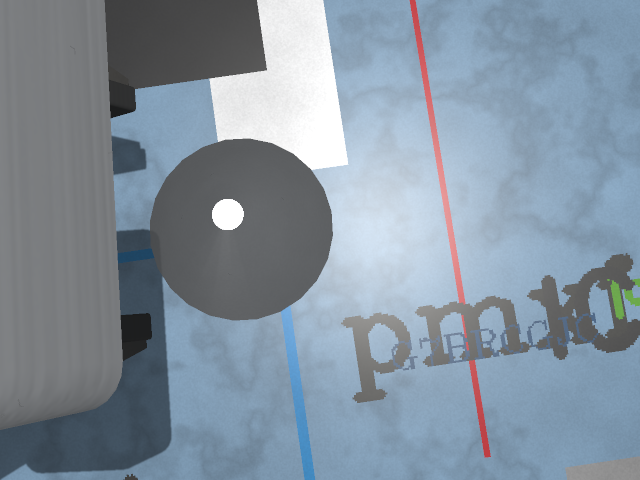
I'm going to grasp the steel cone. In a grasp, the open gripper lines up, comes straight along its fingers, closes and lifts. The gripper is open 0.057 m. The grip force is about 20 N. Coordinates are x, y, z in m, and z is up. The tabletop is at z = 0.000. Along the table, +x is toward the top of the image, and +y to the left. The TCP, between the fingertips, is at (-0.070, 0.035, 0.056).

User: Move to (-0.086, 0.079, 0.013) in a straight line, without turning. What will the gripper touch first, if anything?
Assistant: Nothing
